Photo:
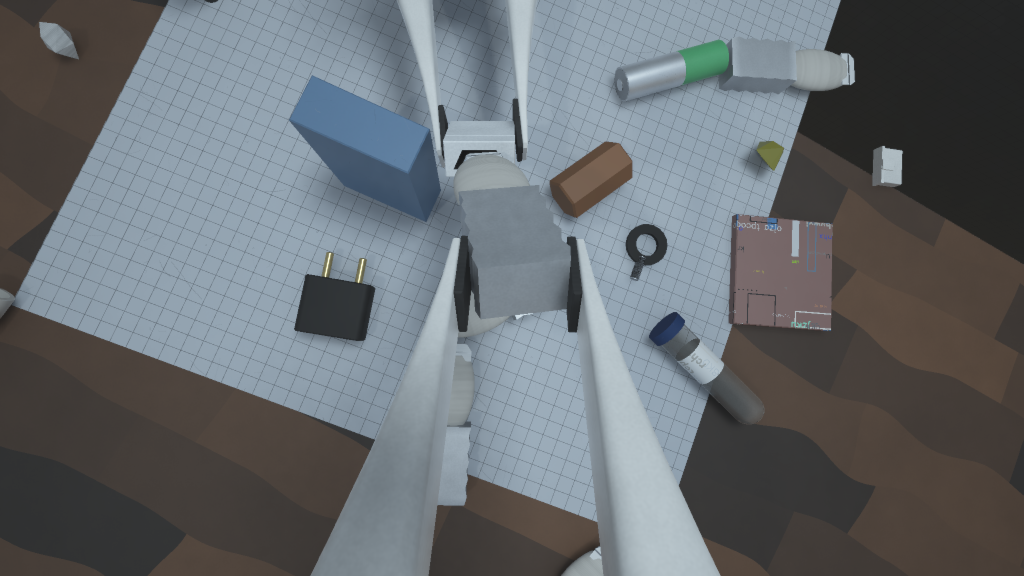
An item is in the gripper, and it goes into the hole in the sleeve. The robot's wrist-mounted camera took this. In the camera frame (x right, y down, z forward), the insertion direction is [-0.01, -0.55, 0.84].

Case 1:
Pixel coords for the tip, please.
[482, 159]
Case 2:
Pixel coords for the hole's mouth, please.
[479, 159]
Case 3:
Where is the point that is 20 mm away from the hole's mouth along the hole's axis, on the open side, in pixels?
[476, 176]
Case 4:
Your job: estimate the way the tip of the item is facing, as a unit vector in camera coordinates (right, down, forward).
[-0.18, -0.60, 0.78]
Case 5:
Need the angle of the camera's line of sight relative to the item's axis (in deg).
23.8
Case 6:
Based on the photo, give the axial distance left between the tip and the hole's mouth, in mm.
2.8
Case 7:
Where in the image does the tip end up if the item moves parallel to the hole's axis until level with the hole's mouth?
[482, 157]
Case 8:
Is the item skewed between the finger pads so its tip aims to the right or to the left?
left
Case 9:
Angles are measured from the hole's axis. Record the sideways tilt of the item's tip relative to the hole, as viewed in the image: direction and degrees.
Left, 10.5°
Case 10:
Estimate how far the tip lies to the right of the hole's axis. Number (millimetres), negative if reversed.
1.2
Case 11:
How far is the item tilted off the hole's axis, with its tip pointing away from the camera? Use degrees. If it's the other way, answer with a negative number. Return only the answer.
-2.8
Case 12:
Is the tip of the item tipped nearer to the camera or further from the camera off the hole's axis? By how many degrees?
2.8° nearer
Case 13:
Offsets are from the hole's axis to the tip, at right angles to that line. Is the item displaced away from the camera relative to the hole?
No
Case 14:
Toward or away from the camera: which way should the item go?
Away from the camera
